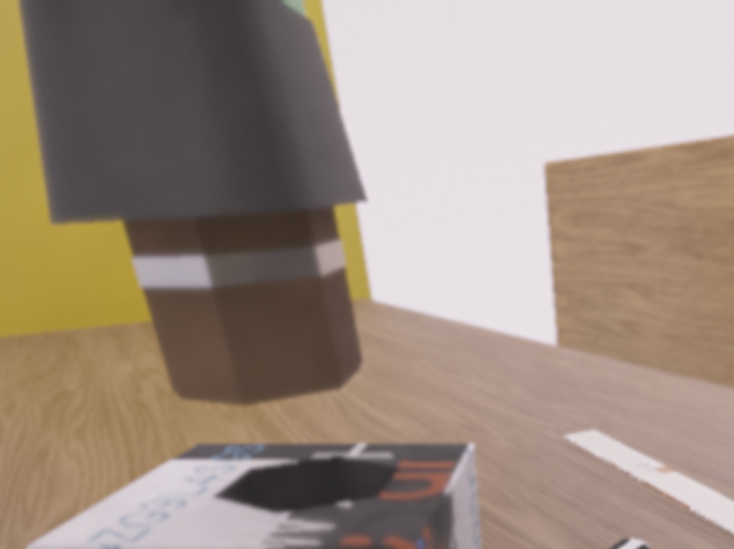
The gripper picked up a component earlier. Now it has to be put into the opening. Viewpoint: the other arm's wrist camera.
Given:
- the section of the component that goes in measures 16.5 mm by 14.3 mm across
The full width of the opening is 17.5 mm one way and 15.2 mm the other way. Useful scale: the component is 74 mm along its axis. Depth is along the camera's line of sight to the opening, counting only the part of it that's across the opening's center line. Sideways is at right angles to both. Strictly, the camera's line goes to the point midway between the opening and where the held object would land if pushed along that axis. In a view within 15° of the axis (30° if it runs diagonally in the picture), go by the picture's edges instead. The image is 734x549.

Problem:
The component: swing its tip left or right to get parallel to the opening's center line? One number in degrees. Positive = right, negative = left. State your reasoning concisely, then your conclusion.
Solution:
Tip at (275, 383)
20 mm back along its center line: (214, 129)
If it were straight, that would be at (230, 130)
The difference has a component of 15.7 px left
At about 13.76 px/mm, that's 15.7 / 13.76 = 1.1 mm
Its rear end leans asin(1.1 / 20) = 3° that way, so its tip points right
Final answer: -3
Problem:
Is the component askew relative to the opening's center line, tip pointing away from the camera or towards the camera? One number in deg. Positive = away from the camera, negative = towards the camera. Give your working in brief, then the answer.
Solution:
If it were straight, the component would be seen about 79° from end-on
It's seen about 79° from end-on
Its rear end leans 79 - 79 = 0°
Final answer: 0
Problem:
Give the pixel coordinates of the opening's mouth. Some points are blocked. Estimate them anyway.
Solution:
(310, 481)
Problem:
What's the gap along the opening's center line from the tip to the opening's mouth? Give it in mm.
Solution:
9.3 mm
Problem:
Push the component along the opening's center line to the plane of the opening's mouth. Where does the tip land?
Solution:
(292, 481)
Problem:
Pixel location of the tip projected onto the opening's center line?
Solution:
(294, 383)
